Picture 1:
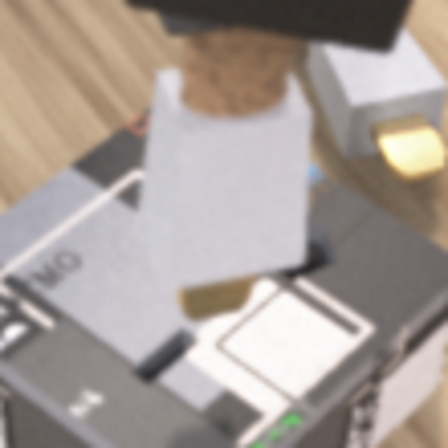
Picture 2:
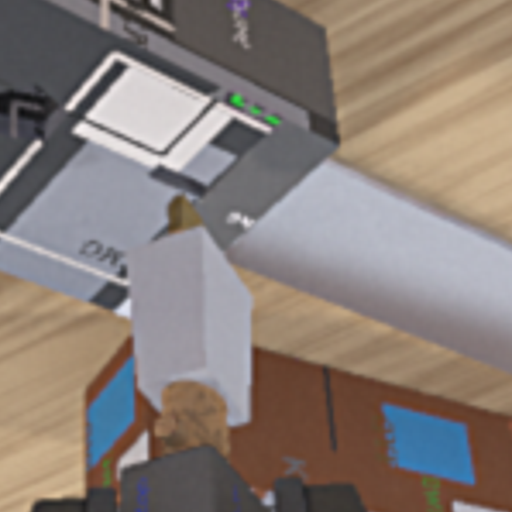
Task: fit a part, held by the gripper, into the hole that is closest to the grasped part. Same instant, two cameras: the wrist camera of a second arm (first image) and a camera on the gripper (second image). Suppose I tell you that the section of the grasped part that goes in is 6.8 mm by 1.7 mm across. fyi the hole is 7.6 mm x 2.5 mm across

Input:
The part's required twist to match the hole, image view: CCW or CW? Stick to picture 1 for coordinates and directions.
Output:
CCW
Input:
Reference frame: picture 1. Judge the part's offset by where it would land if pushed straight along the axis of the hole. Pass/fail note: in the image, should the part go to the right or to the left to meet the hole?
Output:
To the left
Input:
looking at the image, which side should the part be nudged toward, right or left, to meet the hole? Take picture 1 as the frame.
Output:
left
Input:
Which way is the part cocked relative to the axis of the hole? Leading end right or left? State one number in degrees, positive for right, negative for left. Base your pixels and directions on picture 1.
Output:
-2
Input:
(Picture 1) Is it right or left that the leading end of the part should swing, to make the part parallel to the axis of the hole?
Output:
right
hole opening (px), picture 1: [166, 355]
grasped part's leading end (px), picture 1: [213, 313]
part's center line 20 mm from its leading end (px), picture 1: [228, 147]
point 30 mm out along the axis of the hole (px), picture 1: [168, 112]
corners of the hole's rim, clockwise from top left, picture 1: [130, 370], [183, 327], [201, 340], [149, 384]
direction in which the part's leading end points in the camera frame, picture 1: [-0.08, 0.53, 0.84]
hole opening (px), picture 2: [180, 182]
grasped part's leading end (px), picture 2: [188, 208]
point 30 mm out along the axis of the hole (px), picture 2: [189, 405]
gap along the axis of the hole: 8 mm
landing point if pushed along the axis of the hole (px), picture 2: [185, 155]
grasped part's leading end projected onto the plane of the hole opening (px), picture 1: [210, 365]
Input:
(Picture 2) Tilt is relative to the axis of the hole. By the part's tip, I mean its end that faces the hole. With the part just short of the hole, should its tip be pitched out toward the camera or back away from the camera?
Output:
Out toward the camera
